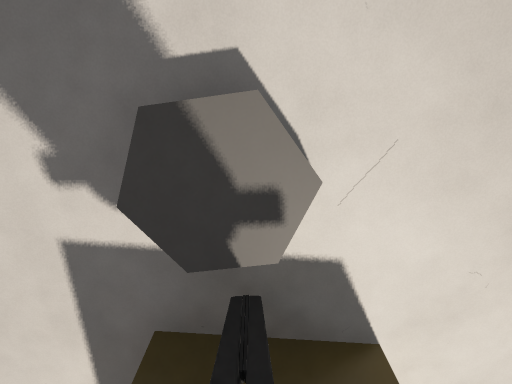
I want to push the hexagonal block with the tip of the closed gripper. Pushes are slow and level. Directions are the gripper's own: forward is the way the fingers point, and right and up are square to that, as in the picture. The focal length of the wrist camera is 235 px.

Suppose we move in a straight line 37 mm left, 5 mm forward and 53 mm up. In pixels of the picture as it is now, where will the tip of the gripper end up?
(154, 210)

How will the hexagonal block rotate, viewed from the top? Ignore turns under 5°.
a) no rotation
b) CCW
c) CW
c
